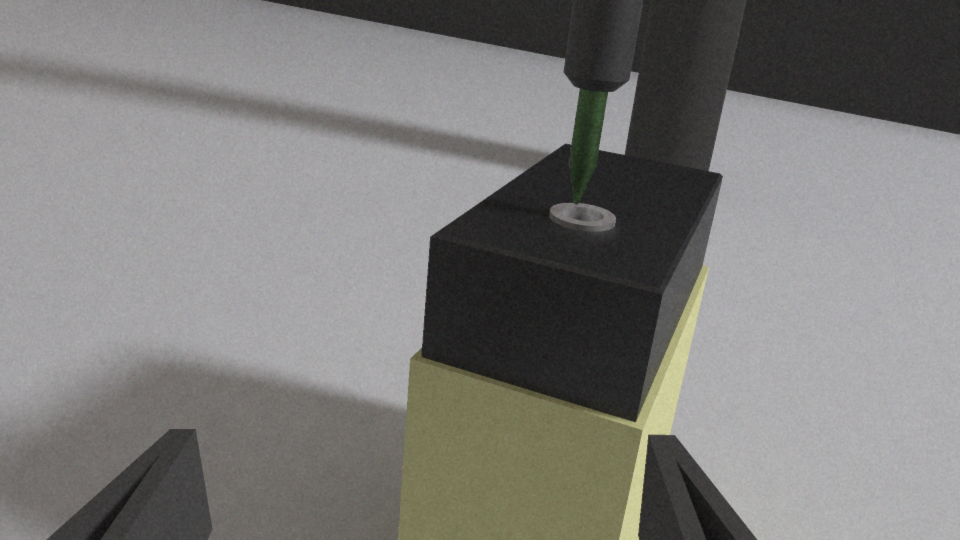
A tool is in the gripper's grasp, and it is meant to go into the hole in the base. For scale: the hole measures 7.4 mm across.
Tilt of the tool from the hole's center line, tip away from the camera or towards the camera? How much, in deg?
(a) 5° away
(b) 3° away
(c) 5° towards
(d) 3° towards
d

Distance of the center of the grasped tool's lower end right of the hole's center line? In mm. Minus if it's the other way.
-1.5

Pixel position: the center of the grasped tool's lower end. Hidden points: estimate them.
[576, 203]

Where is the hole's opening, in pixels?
[582, 213]

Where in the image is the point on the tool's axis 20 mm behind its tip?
[594, 89]

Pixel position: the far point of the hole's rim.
[583, 207]

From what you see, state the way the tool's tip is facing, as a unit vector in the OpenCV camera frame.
[-0.10, 0.92, 0.37]

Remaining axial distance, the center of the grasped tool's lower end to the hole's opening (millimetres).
1.7 mm

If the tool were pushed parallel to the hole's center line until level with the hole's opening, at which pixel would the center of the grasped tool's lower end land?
[574, 213]

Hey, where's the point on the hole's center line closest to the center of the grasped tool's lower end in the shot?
[584, 204]

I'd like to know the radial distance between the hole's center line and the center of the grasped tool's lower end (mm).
1.5
